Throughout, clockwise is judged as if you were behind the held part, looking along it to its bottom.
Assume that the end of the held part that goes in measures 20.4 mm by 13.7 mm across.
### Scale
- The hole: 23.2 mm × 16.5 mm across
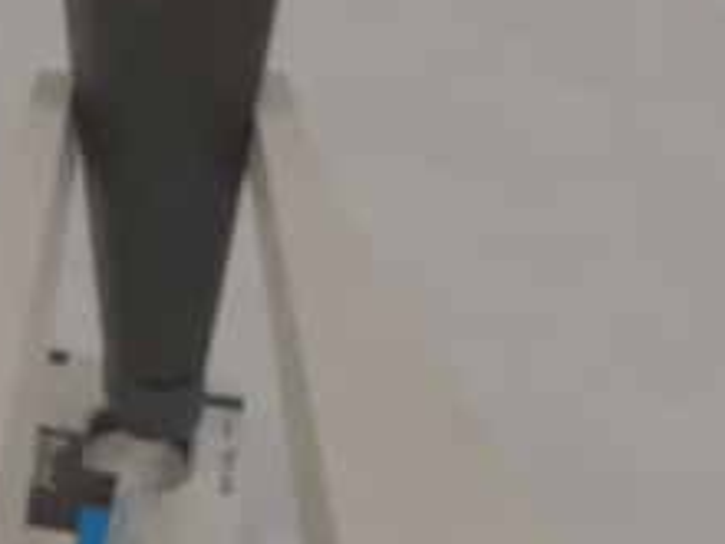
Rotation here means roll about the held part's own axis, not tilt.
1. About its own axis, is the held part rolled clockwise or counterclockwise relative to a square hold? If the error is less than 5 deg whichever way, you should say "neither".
counterclockwise

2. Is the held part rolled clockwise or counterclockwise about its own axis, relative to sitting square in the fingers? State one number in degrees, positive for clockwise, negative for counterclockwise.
-16.0
